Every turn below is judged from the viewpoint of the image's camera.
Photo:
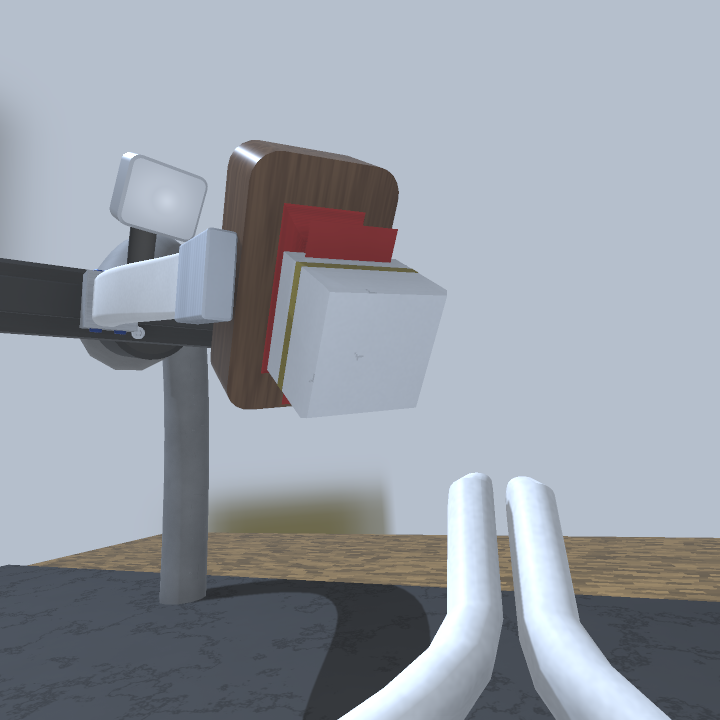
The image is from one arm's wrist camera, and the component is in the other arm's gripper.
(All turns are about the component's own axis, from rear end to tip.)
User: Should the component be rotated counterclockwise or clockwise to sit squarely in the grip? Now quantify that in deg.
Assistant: 6° clockwise
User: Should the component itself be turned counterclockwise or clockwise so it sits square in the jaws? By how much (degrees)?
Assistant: 6° clockwise
